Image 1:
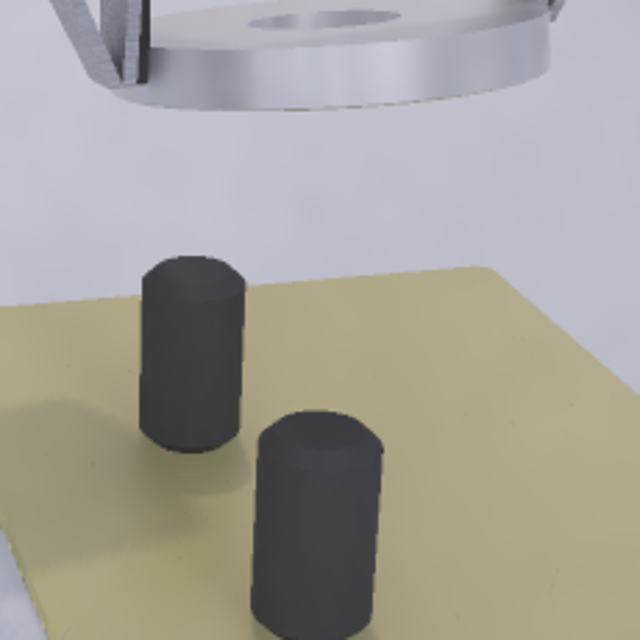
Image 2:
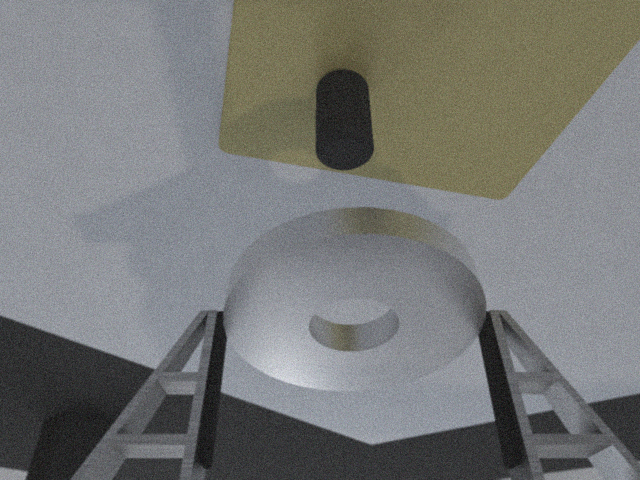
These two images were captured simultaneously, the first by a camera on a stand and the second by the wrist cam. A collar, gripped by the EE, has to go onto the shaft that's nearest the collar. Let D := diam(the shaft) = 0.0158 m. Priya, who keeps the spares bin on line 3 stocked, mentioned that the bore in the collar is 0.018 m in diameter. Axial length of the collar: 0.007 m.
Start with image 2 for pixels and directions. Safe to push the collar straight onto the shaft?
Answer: No. Tilt the collar's tail end 9 degrees further from the camera, pivoting on its leading end. Move the collar 3 mm further from the camera. Then push it straight on.
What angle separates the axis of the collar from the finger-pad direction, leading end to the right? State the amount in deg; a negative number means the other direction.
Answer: -1
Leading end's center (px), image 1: (325, 77)
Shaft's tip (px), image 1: (321, 430)
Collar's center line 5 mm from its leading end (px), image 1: (324, 35)
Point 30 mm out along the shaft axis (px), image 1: (333, 207)
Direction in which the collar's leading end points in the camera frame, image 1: [0.08, 0.97, 0.24]
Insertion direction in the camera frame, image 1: [0.03, 0.92, 0.39]
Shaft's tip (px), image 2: (344, 155)
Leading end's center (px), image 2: (351, 299)
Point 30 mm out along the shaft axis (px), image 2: (348, 247)
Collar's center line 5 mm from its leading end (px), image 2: (353, 318)
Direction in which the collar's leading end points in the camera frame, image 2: [-0.01, -0.70, 0.71]
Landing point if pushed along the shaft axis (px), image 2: (345, 146)
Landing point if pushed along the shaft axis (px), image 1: (306, 420)
